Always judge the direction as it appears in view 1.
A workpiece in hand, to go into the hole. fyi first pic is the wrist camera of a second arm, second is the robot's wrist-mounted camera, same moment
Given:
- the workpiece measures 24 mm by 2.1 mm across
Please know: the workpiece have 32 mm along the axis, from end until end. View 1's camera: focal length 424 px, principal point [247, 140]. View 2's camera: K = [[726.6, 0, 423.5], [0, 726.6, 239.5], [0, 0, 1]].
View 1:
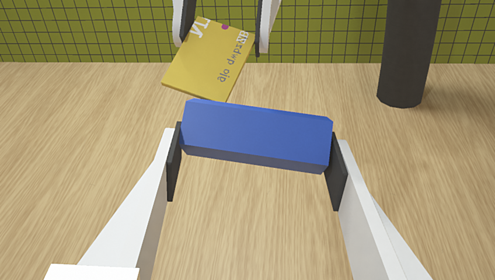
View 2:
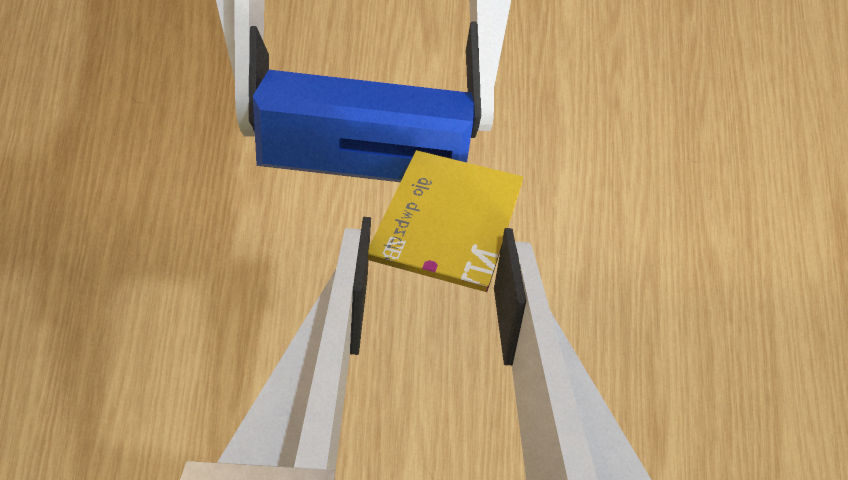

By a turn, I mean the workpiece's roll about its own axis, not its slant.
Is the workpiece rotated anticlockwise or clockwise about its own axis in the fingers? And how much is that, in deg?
clockwise, 2°
